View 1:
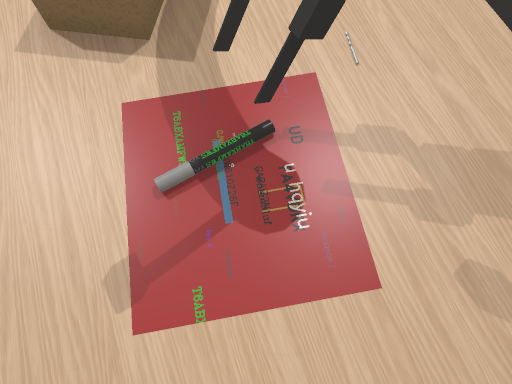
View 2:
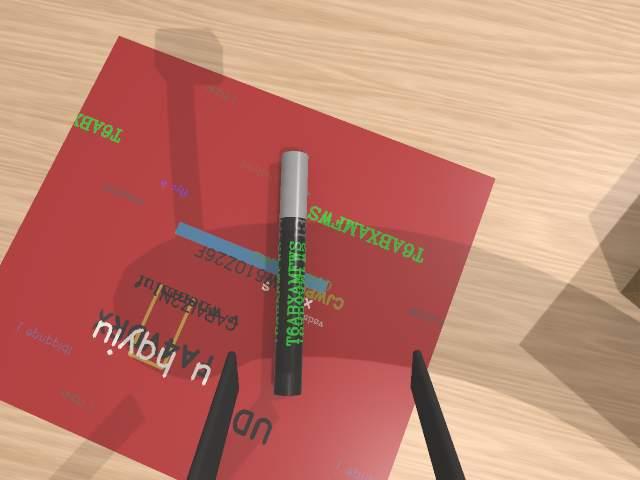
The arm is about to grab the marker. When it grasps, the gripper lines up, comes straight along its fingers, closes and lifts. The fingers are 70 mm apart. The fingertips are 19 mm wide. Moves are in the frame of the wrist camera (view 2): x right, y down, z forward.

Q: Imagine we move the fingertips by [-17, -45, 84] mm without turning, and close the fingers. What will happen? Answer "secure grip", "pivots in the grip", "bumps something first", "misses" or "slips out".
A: secure grip
